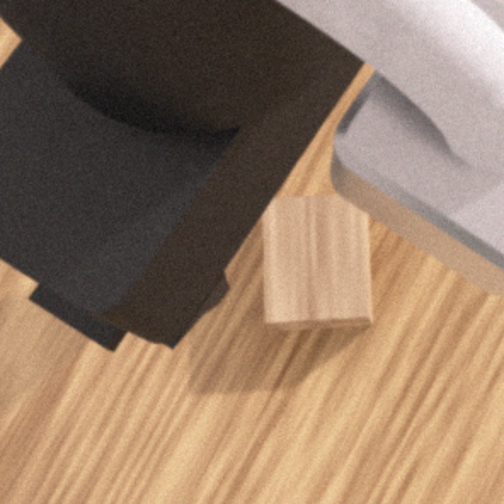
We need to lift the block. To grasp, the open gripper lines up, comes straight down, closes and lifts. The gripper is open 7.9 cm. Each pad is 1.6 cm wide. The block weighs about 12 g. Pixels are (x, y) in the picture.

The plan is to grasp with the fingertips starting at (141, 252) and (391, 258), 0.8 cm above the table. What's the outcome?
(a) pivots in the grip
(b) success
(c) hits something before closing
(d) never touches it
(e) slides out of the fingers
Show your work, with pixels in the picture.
Way in: clear.
The fingers overlap it by 0.9 cm from their tips.
Width at the pads: 3.0 cm
Once gripped, the pads press on it head-on.
Weight: about 12 g
Center of mass: (318, 262), 0.2 cm horizontally from the middle of where it's gripped
The pads can hold that.
Answer: b
